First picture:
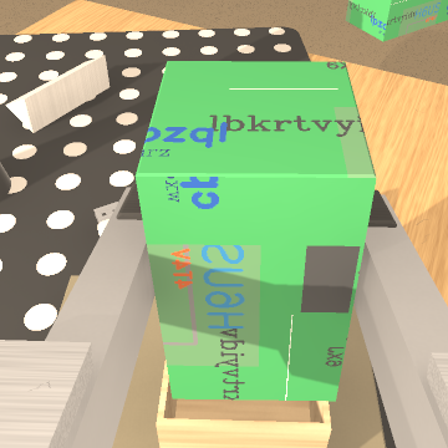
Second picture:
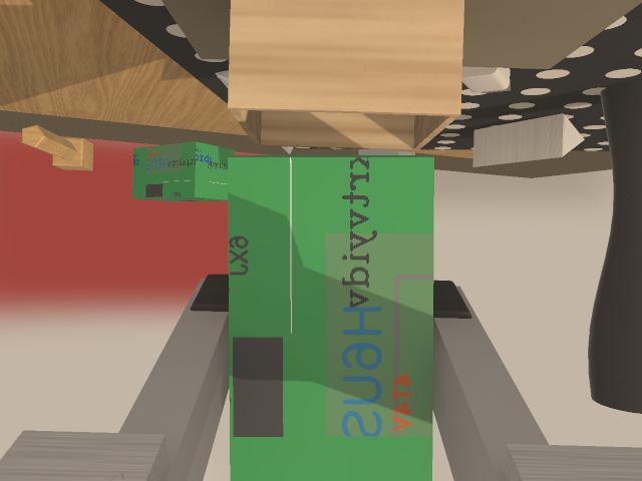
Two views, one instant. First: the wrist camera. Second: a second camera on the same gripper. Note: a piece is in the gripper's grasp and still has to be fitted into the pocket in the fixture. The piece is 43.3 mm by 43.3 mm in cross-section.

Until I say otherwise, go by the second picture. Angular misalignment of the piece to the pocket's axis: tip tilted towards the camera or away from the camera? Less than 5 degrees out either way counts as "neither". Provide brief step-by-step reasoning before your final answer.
Tip at [329, 165]
50 mm back along its center line: [329, 364]
If it were straight, that would be at [323, 365]
The difference has a component of 1.2 px away from the camera
At about 0.95 px/mm, that's 1.2 / 0.95 = 1.3 mm
Its tail end leans asin(1.3 / 50) = 1° that way, so its tip points towards the camera
So: neither
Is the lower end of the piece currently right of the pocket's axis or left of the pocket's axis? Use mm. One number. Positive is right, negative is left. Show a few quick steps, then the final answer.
Tip at [329, 165], pocket at [340, 132]
Gap along the axis ≈ 8.1 mm
Pushed straight in, it lands at [330, 133]
Its miss has a component of 9.9 px left
Scale that way ≈ 4.03 px/mm
Offset = 9.9 / 4.03 = 2.5 mm
So: -2.5
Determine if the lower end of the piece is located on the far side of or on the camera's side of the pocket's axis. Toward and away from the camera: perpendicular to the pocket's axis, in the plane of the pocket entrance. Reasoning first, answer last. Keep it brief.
The second picture: tip at [329, 165], pocket at [340, 132]
The first picture: tip at [254, 330], pocket at [245, 347]
Let g be the gap along the axis, d the offset away from the second picture's camera, and s the offset to the right in the second picture
s ≈ -2.5 mm
In the second picture it looks 8.1 mm out along the axis: 0.98 g + 0.18 d = 8.1
In the first picture it looks 5.0 mm out along the axis: 0.52 g + 0.85 d - 0.04 s = 5.0
Solving: g = 8.1 mm, d = 0.8 mm
So: far side
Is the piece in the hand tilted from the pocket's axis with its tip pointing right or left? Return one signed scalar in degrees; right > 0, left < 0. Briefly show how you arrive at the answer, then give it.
Tip at [329, 165]
50 mm back along its center line: [329, 364]
If it were straight, that would be at [323, 365]
The difference has a component of 6.0 px right
At about 3.98 px/mm, that's 6.0 / 3.98 = 1.5 mm
Its tail end leans asin(1.5 / 50) = 2° that way, so its tip points left
So: -2
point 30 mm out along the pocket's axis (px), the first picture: [248, 286]
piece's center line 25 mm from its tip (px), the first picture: [254, 274]
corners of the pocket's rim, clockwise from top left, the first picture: [181, 286], [311, 290], [324, 422], [163, 418]
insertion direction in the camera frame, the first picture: [-0.03, 0.78, 0.62]
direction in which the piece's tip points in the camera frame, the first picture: [0.00, 0.80, 0.60]
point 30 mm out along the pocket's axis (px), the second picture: [336, 254]
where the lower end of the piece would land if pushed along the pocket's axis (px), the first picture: [253, 345]
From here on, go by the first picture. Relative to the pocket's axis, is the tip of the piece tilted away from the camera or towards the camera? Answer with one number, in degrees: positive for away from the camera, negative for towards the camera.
-1
